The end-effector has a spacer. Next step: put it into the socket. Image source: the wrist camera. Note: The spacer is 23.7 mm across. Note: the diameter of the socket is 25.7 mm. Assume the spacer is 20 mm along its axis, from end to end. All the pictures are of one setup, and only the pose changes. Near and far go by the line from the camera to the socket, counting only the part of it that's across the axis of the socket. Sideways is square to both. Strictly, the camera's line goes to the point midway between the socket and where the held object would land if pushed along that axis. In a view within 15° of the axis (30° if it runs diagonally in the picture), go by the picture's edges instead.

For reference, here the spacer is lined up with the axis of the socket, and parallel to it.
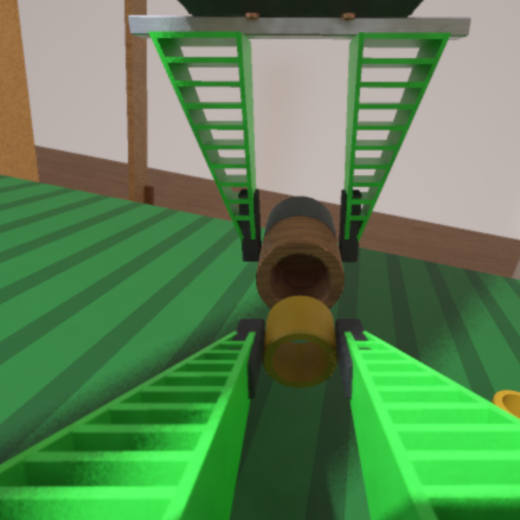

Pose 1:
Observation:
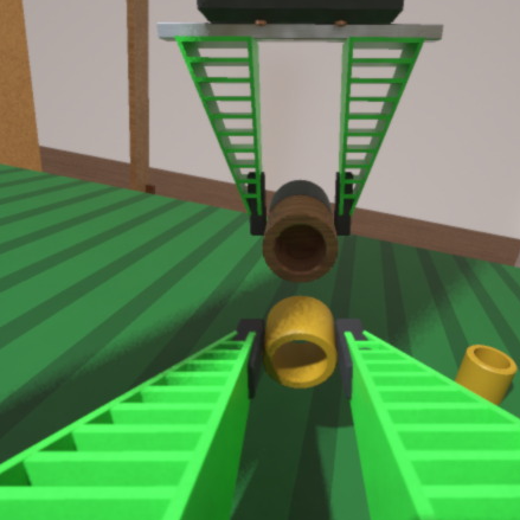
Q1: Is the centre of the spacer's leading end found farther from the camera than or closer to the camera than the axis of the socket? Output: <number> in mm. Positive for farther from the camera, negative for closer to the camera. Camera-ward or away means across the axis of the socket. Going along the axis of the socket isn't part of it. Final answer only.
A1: 0.0
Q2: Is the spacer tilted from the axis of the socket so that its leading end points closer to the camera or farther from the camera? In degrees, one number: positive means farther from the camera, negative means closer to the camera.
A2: 0.0

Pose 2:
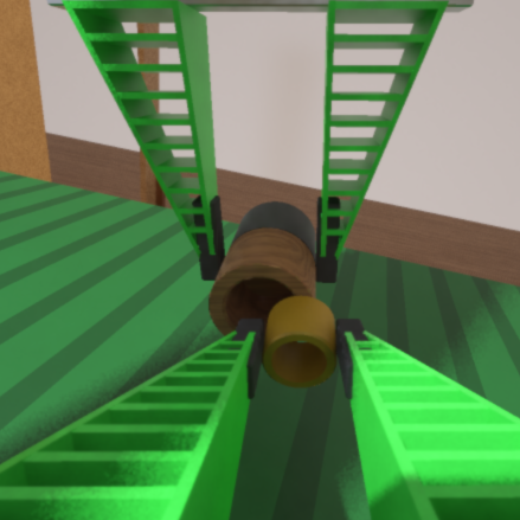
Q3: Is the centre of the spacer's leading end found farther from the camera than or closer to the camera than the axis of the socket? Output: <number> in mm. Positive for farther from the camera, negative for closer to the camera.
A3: +3.3
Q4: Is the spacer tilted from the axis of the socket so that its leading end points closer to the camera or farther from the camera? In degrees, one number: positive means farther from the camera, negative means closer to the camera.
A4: 0.0

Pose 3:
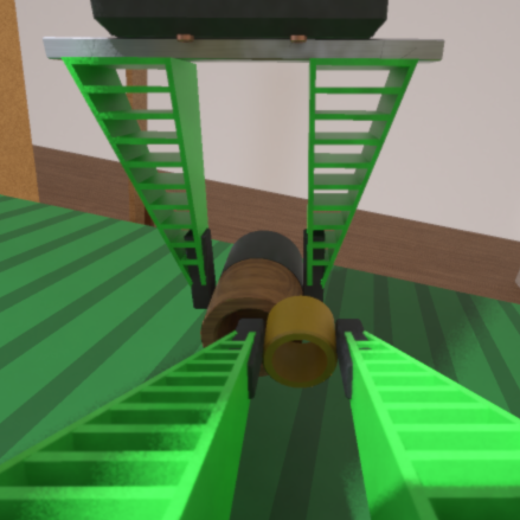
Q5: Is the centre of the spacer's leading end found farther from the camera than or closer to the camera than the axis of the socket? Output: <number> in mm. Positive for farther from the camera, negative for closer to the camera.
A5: -9.9
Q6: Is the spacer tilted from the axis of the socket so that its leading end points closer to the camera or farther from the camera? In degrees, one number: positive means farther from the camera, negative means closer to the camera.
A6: -0.1

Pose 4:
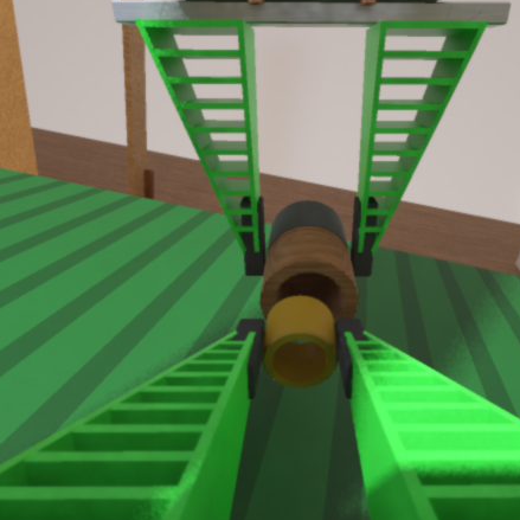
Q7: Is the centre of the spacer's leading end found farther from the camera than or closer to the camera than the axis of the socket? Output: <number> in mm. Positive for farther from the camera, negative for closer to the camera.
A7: +0.7
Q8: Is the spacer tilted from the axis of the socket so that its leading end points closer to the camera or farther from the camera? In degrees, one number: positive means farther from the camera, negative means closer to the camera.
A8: +2.4

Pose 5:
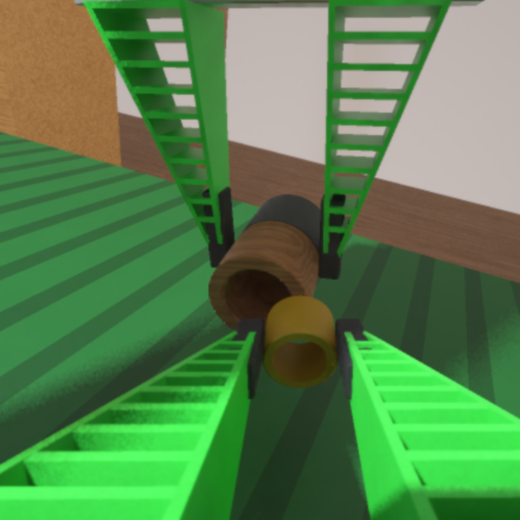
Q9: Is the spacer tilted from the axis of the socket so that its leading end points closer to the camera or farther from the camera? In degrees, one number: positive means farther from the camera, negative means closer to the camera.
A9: +6.6

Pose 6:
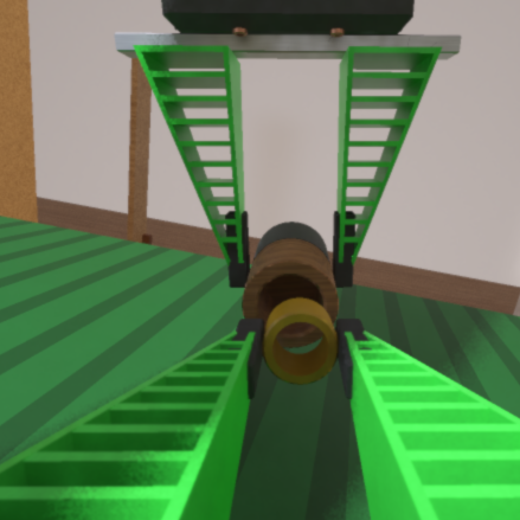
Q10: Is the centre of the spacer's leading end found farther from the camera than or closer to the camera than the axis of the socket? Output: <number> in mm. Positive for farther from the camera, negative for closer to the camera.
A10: +2.5
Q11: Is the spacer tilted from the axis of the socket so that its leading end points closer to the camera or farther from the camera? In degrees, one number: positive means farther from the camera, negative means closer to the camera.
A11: +13.2

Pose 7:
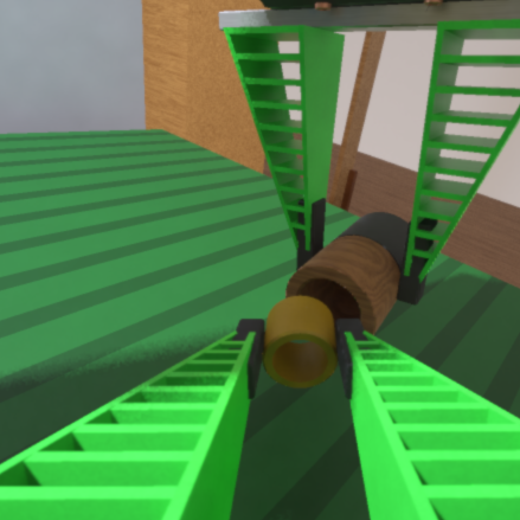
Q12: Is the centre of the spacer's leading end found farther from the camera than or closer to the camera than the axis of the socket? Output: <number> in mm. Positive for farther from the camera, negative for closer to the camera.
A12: +2.9
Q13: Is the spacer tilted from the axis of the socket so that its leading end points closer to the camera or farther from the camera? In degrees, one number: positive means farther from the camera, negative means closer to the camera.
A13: +18.6
